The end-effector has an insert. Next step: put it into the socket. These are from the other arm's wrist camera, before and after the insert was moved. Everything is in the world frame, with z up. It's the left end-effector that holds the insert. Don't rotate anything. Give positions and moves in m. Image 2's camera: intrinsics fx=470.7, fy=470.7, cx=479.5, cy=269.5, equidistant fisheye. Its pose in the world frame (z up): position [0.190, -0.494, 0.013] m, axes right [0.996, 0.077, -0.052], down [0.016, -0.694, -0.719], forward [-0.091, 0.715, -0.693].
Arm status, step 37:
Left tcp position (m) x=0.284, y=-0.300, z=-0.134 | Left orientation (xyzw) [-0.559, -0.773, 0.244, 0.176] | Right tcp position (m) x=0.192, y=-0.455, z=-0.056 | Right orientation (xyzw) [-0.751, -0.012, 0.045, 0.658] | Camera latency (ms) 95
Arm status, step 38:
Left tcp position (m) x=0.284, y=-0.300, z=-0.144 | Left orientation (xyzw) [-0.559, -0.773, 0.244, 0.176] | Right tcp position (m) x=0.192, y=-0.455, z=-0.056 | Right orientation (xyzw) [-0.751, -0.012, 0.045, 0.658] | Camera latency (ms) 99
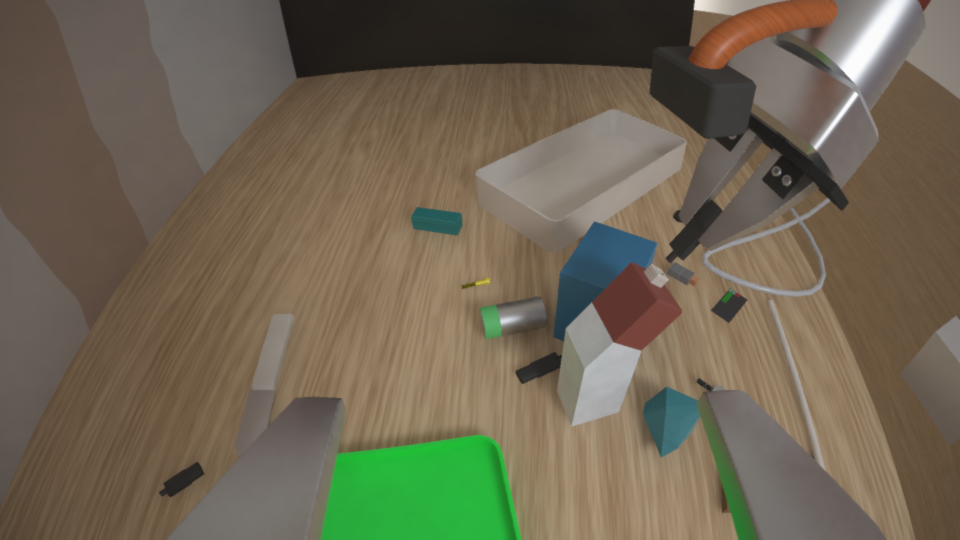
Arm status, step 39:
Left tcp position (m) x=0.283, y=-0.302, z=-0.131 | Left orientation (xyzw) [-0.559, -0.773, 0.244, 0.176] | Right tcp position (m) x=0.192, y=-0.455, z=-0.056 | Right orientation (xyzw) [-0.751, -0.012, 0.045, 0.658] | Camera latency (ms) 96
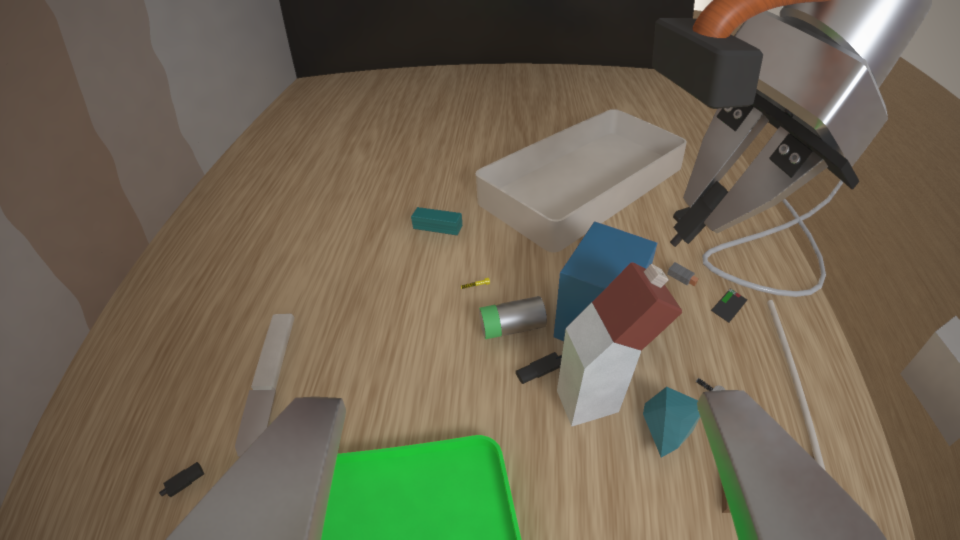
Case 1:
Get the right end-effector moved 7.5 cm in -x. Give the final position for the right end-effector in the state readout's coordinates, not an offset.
x=0.117, y=-0.455, z=-0.056
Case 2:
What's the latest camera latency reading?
96 ms
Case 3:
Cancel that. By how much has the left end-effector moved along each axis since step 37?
x=-0.001, y=-0.002, z=0.003
